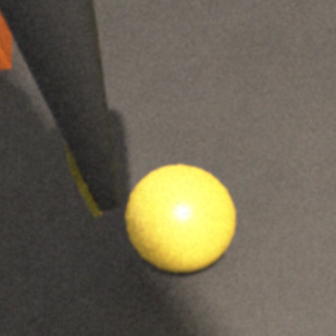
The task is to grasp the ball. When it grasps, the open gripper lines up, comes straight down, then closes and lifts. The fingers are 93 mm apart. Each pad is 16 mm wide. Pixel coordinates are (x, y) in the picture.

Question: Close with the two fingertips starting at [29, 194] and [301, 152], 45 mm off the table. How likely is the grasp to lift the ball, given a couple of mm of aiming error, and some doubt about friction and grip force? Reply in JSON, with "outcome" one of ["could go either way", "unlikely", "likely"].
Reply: {"outcome": "unlikely"}
